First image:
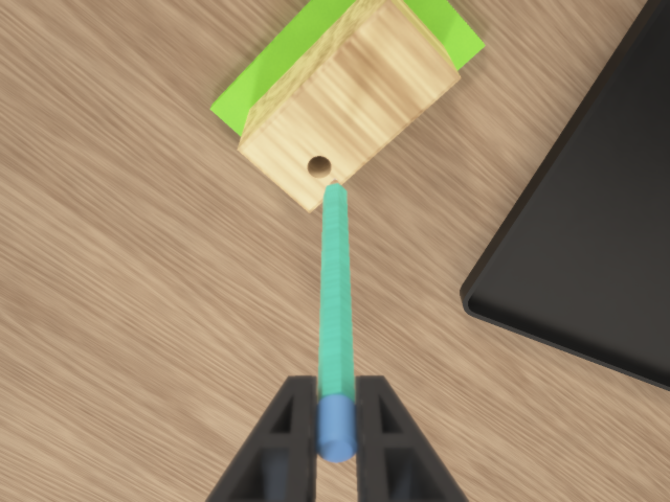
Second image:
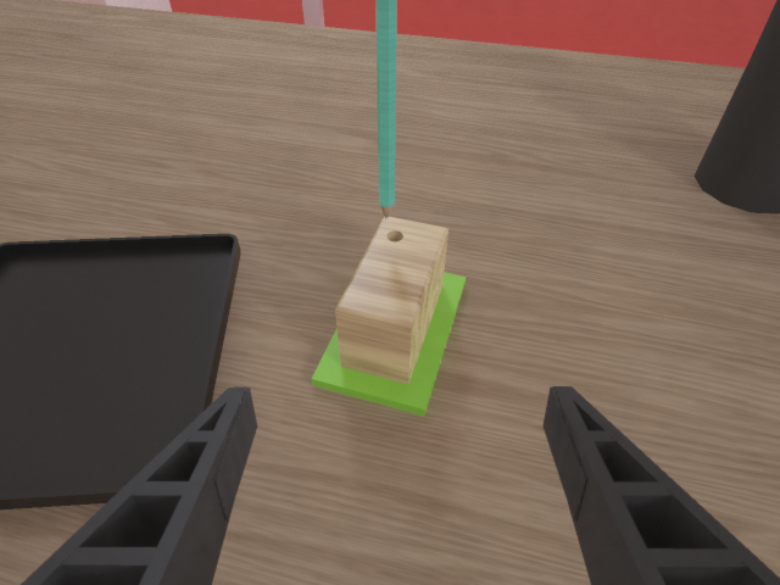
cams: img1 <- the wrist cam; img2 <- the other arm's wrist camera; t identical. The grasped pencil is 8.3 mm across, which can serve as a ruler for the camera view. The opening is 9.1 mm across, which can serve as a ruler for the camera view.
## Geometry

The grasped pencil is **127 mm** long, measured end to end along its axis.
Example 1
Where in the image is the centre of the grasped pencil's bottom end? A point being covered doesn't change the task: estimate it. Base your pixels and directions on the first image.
(334, 179)
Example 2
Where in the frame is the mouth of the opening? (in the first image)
(319, 167)
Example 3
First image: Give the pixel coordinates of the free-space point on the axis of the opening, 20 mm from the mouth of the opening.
(318, 190)
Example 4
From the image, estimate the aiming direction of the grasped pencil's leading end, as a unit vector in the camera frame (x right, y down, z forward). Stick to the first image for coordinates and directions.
[0.01, -0.51, 0.86]
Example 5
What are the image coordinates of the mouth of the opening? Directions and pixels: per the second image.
(395, 236)
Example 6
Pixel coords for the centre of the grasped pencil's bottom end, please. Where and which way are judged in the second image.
(386, 220)
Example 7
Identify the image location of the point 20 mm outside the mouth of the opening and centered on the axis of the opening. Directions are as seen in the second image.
(395, 206)
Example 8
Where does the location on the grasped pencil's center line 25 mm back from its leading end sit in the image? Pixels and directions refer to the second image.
(386, 179)
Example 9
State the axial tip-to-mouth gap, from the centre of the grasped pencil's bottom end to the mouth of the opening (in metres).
0.0136
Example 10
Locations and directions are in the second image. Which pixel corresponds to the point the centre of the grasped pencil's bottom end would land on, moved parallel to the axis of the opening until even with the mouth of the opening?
(386, 240)
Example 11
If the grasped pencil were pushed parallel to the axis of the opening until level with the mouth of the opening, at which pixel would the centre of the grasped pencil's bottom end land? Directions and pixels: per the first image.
(334, 163)
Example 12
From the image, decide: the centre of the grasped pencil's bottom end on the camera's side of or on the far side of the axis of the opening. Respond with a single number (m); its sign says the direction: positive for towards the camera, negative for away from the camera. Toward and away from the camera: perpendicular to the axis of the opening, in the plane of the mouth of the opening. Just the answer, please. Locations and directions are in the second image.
0.0039
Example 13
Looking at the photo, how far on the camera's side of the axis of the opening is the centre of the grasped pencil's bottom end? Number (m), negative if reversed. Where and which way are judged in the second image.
0.0039
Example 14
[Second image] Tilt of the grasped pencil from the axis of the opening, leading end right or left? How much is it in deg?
0.0°
